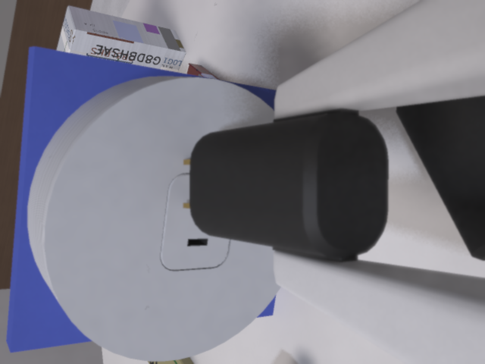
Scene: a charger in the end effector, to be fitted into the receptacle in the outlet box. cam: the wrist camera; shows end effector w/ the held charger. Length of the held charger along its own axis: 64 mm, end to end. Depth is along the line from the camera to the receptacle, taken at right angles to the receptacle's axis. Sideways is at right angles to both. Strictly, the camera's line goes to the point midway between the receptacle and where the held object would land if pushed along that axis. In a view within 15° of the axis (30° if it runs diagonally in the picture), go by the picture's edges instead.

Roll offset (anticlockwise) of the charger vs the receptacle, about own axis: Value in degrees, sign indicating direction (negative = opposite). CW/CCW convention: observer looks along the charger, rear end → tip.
2

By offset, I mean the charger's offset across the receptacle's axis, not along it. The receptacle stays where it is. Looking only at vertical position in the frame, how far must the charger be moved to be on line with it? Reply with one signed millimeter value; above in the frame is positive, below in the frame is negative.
-9 mm

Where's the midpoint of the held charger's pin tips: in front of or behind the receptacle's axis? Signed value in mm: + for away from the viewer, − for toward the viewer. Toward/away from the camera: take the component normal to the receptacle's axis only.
-10

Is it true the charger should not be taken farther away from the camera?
No

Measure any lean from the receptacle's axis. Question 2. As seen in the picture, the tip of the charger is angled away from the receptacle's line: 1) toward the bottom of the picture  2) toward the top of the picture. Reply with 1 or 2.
1

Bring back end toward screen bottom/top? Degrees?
Toward screen bottom, 10°
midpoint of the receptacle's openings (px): [200, 222]
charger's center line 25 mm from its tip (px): [239, 184]
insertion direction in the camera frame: [-0.55, -0.19, 0.82]
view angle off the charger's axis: 29°
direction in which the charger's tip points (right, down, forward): [-0.57, 0.00, 0.82]
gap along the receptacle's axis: 1 mm
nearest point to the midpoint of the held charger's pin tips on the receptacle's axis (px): [202, 223]
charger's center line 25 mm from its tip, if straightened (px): [237, 202]
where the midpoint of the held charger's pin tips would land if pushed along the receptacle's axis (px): [189, 183]
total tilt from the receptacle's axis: 11°
